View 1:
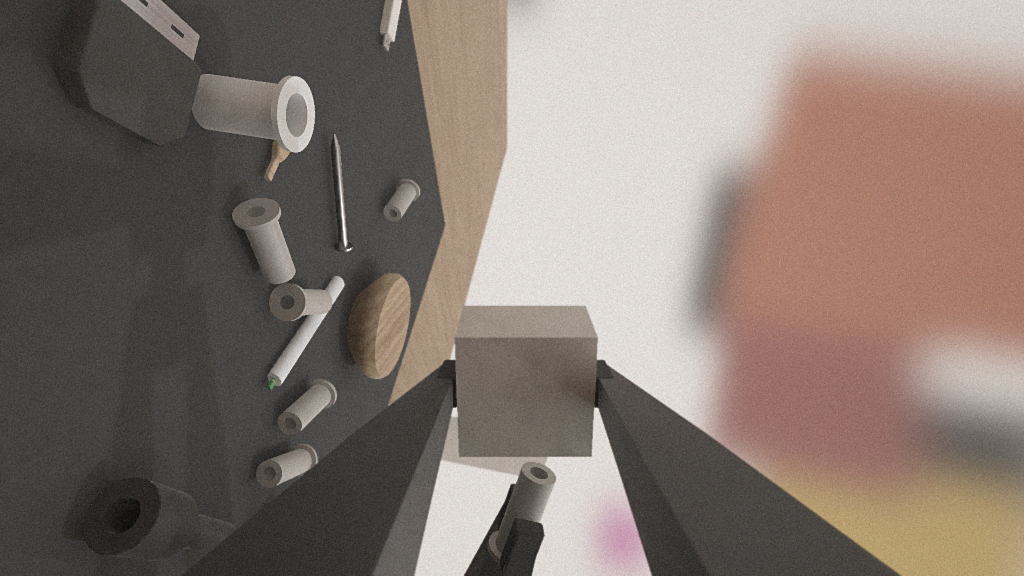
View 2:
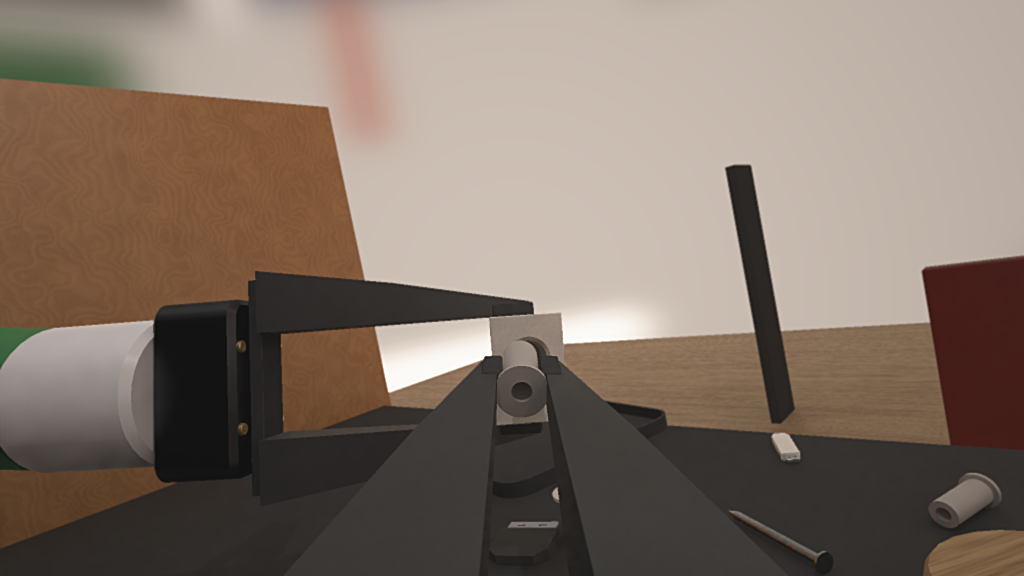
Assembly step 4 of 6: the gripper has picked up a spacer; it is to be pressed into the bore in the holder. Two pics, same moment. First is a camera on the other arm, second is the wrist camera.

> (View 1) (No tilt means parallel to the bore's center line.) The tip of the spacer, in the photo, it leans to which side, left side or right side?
right
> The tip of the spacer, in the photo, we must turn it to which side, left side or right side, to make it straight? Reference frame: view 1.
left
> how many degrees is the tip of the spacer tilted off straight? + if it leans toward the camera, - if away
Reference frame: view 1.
-4°
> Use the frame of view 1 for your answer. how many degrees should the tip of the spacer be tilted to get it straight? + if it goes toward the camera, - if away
+4°
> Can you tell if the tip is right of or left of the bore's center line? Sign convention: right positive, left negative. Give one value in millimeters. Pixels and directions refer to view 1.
+1.3
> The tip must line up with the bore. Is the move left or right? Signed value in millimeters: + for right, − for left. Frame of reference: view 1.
-1.3
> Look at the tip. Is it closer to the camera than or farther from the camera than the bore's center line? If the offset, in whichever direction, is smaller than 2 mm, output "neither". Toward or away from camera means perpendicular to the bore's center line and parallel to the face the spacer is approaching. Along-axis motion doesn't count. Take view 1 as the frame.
Closer
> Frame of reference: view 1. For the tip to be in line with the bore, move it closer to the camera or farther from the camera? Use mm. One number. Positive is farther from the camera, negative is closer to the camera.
+4.2
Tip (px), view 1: (539, 473)
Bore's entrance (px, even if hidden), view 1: (535, 432)
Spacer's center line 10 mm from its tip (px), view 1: (530, 497)
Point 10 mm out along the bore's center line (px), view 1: (535, 457)
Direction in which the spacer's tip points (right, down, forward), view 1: [0.30, -0.92, -0.24]
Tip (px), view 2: (519, 356)
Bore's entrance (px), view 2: (529, 358)
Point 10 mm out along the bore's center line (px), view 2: (530, 358)
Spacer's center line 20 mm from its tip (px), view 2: (520, 376)
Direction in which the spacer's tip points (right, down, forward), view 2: [-0.01, -0.20, 0.98]
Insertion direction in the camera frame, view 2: [-0.04, 0.10, 0.99]
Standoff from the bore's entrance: 13.4 mm
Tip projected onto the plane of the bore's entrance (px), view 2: (518, 356)
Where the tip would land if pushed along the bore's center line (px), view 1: (539, 439)
